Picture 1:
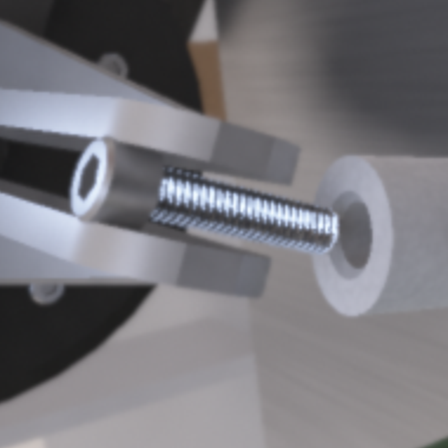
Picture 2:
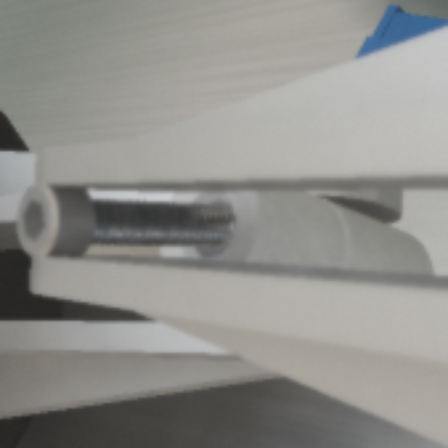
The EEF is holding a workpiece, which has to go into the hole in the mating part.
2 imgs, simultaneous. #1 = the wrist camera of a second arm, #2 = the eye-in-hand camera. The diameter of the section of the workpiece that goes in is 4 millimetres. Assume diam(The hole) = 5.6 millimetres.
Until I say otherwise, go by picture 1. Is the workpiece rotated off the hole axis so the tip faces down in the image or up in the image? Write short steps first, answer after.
Tip at (328, 232)
10 mm back along its center line: (218, 207)
If it were straight, that would be at (211, 236)
The difference has a component of 28.5 px up in the image
At about 13.14 px/mm, that's 28.5 / 13.14 = 2.2 mm
Its back end leans asin(2.2 / 10) = 13° that way, so its tip points down in the image
Answer: Down
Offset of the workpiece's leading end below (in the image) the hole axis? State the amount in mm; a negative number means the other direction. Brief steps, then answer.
Tip at (328, 232), hole at (348, 235)
Gap along the axis ≈ 0.6 mm
Pushed straight in, it lands at (334, 232)
Its miss has a component of 3.4 px up in the image
Scale that way ≈ 12.12 px/mm
Offset = 3.4 / 12.12 = 0.3 mm
Answer: -0.3
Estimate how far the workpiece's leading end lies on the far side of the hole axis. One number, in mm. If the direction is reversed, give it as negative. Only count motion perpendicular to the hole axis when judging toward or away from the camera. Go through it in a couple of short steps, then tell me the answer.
Picture 1: tip at (328, 232), hole at (348, 235)
Picture 2: tip at (220, 225), hole at (207, 227)
Let g be the gap along the axis, d the offset away from picture 1's camera, and s the offset downward in picture 1
s ≈ -0.3 mm
In picture 1 it looks 1.7 mm out along the axis: 0.86 g + 0.5 d = 1.7
In picture 2 it looks -1.1 mm out along the axis: 0.75 g - 0.63 d + 0.22 s = -1.1
Solving: g = 0.6 mm, d = 2.4 mm
Answer: 2.4
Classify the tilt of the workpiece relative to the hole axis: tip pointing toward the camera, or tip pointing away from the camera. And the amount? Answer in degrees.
Away, 4°
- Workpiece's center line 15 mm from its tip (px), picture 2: (83, 221)
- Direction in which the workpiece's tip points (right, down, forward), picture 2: [0.81, 0.08, 0.58]
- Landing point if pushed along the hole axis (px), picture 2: (225, 227)
